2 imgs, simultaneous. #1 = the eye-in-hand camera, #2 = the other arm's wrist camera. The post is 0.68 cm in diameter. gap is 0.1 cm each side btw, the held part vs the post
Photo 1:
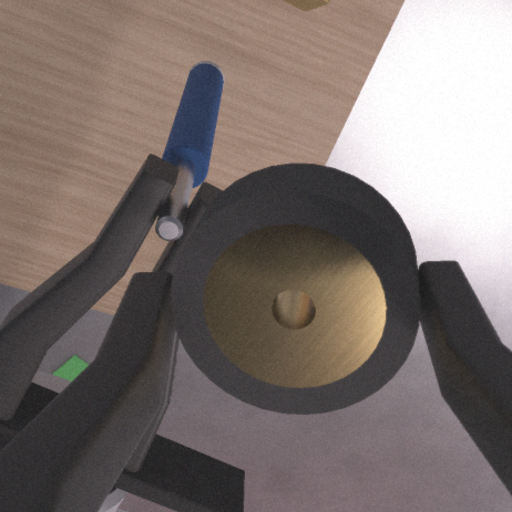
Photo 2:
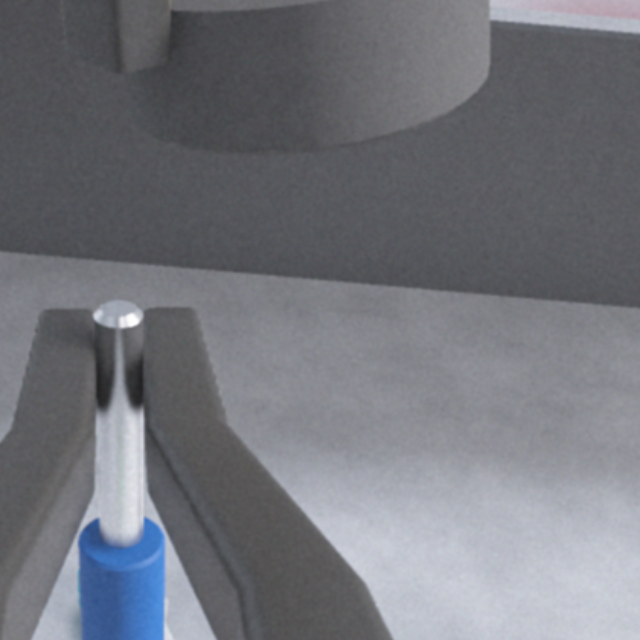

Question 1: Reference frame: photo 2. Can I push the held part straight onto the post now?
Not yet. Tilt the held part's tail end 8.8 deg right, pivoting on its leading end. Shift the held part 24.7 mm left and 20.4 mm to the near side. Then guide it straight on.
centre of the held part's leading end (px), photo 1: (303, 271)
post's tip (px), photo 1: (168, 230)
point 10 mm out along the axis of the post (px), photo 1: (164, 249)
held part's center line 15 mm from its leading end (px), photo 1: (295, 302)
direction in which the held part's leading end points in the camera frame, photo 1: [0.10, -0.42, 0.90]
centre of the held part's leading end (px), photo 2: (303, 85)
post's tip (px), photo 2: (118, 308)
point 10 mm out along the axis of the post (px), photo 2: (117, 243)
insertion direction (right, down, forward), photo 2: [0.01, 0.86, 0.51]
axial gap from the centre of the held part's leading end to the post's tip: 25.4 mm
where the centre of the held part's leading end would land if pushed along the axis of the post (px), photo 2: (291, 248)
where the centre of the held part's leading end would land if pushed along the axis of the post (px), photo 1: (299, 221)
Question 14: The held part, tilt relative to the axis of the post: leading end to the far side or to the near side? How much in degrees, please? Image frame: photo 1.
far side, 3.3 deg
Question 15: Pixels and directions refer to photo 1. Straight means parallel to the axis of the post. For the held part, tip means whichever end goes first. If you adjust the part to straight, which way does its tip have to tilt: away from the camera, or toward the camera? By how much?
Toward the camera, 3.3 degrees
